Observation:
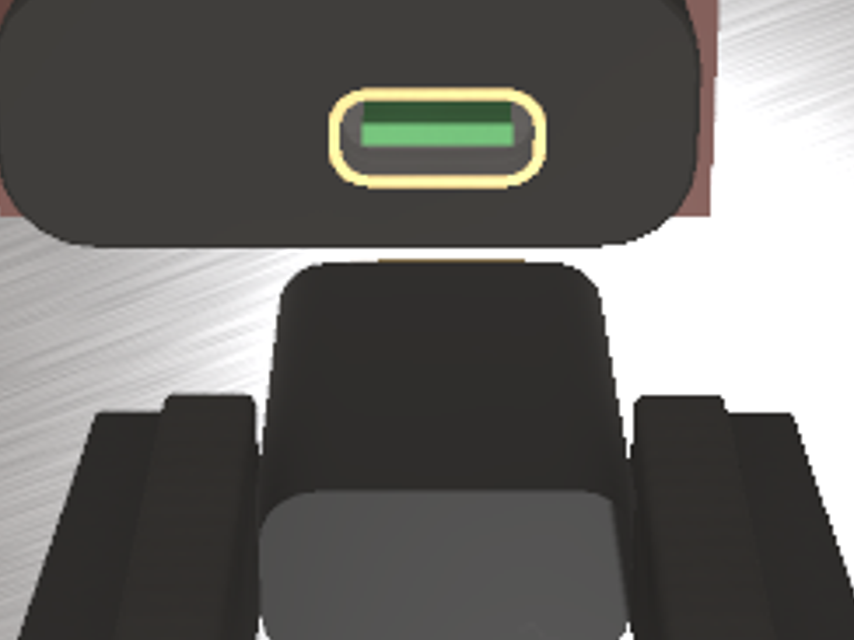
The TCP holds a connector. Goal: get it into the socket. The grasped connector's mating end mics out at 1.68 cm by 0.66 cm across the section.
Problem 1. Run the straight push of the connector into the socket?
Yes. It's lined up and straight, so guide it straight in.

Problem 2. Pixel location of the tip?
(439, 298)

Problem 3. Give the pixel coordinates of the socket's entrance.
(437, 137)

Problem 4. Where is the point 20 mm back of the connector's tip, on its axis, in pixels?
(442, 413)

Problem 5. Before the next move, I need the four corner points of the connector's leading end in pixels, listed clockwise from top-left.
(328, 258), (550, 257), (549, 337), (329, 338)

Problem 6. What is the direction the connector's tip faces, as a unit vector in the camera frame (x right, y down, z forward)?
[-0.01, -0.35, 0.94]

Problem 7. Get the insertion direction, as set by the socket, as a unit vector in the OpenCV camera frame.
[0.00, -0.35, 0.94]

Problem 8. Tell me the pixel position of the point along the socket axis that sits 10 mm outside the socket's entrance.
(436, 177)

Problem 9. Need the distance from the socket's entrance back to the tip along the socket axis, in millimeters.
37

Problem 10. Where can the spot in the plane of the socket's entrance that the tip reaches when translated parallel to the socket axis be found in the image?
(440, 136)

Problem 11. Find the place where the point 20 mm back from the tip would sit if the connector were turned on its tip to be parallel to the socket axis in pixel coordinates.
(439, 413)
